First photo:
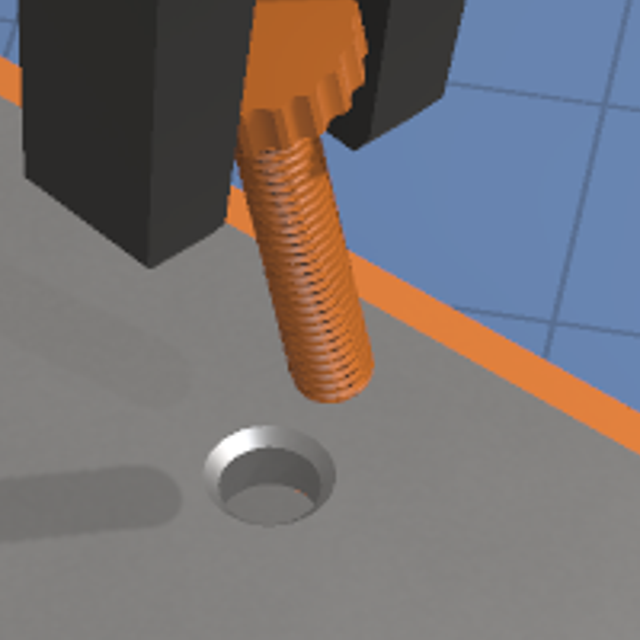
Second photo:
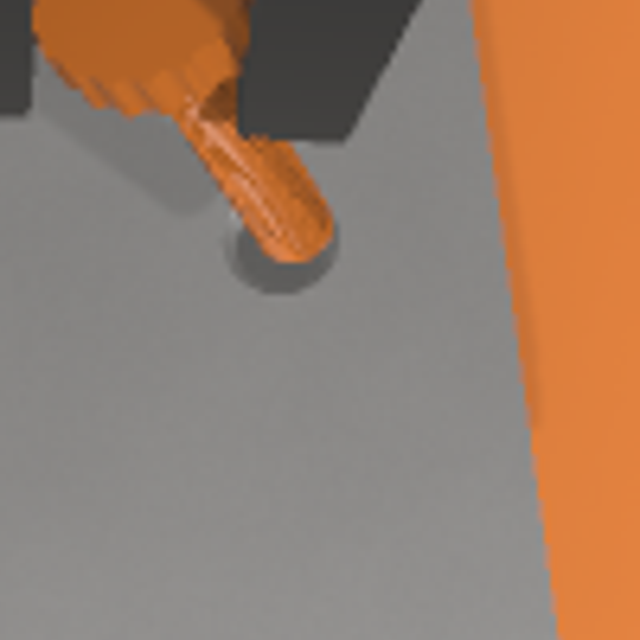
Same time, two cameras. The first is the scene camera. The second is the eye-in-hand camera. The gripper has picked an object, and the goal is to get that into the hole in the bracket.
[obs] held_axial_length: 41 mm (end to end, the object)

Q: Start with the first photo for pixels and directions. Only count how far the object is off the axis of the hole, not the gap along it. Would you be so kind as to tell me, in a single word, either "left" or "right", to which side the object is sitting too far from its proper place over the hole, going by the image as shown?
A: right
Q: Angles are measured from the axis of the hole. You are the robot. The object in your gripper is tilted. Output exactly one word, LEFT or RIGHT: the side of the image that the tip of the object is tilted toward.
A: RIGHT
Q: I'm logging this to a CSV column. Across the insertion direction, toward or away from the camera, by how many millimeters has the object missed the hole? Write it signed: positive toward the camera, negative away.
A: 1.8
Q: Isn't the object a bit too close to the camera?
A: Yes
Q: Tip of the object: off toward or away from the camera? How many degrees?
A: Away, 9°
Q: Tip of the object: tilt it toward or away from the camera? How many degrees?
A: Toward, 9°
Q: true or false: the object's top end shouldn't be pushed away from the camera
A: false
